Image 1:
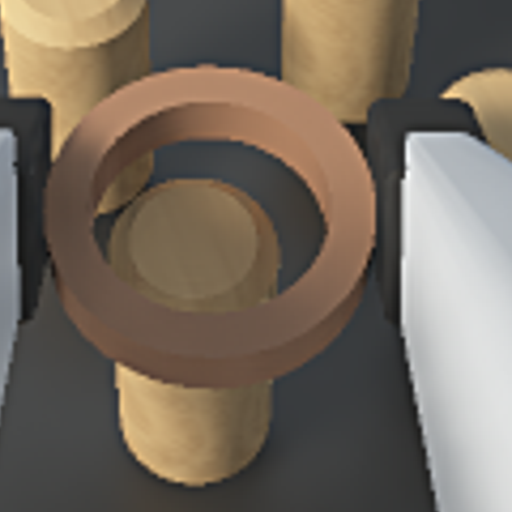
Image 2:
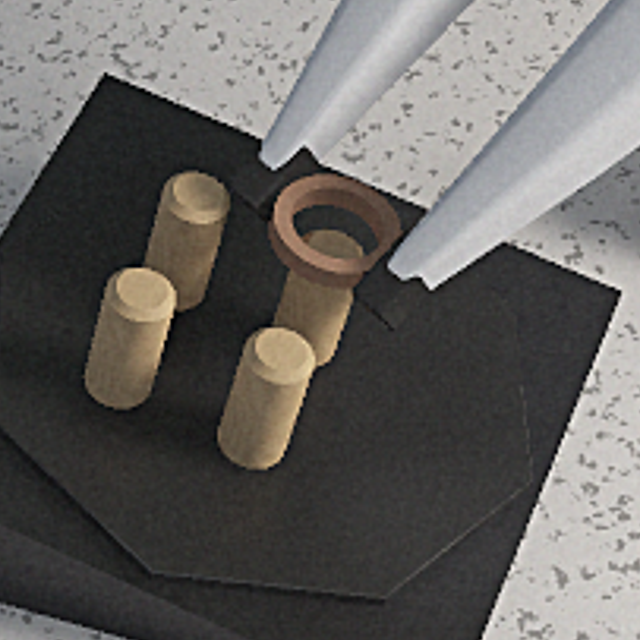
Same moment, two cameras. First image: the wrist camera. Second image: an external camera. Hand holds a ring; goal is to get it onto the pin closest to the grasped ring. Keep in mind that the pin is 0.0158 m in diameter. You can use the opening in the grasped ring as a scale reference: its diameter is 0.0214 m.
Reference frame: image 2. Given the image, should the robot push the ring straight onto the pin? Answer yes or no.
Yes. It's lined up and straight, so slide it straight on.
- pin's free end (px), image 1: (193, 240)
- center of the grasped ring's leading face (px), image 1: (209, 237)
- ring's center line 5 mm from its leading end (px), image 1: (209, 207)
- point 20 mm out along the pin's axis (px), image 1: (192, 112)
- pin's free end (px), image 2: (333, 249)
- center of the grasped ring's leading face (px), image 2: (332, 239)
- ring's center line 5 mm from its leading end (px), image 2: (336, 225)
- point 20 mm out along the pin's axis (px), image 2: (352, 191)
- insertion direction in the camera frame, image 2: [-0.13, 0.67, 0.73]
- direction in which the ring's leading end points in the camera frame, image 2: [-0.13, 0.67, 0.73]
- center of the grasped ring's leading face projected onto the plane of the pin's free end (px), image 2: (330, 244)
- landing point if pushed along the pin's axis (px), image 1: (209, 246)
